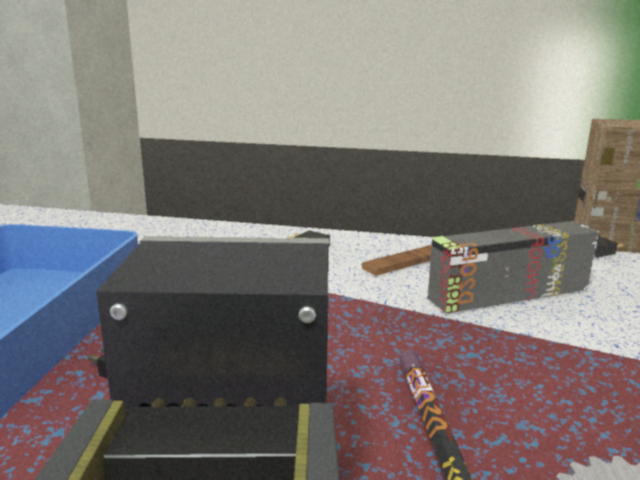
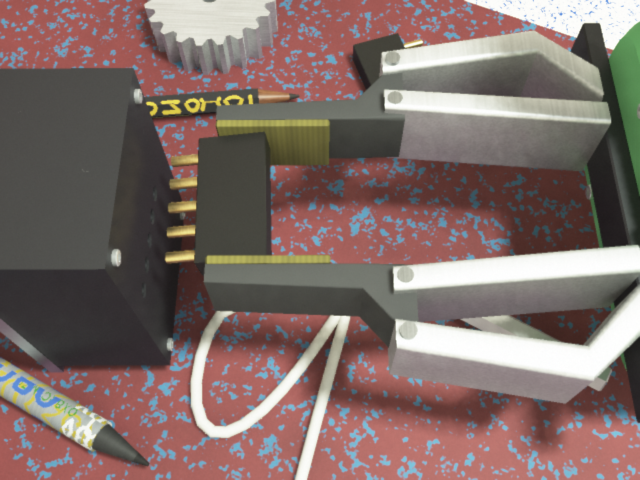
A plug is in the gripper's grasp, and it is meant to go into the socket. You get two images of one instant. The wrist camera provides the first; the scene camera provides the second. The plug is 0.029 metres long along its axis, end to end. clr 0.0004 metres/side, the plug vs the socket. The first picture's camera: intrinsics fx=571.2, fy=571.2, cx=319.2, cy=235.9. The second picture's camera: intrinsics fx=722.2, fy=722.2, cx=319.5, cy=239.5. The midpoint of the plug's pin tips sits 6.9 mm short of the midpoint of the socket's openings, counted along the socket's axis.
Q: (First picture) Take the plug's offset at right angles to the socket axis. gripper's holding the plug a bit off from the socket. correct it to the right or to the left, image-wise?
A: to the left
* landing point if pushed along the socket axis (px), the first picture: (224,387)
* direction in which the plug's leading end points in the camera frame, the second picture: [-0.99, 0.09, 0.08]
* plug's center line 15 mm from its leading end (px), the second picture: (220,203)
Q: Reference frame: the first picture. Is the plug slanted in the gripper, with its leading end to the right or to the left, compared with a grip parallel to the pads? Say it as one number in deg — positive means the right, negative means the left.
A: -2
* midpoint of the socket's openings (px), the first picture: (202,410)
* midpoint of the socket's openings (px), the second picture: (149,240)
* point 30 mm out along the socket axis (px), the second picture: (250,239)
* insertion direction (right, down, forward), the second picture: [-1.00, 0.01, 0.01]
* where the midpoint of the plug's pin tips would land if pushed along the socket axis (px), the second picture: (146,208)
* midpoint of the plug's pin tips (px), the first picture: (220,403)
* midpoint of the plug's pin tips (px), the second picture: (169,208)
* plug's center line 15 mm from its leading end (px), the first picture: (211,435)
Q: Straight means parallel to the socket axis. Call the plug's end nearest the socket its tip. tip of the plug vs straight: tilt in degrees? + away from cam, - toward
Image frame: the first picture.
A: +6°
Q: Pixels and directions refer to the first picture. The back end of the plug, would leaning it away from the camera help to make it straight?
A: Yes
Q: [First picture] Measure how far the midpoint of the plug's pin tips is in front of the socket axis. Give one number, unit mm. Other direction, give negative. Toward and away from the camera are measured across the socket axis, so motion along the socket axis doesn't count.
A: +9.2
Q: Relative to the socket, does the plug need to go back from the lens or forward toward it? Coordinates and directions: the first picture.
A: Back from the lens, 9.2 mm.
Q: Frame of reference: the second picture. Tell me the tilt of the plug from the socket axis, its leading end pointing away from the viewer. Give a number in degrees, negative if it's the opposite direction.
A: +4
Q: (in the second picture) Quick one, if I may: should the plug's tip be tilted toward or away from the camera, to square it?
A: Toward
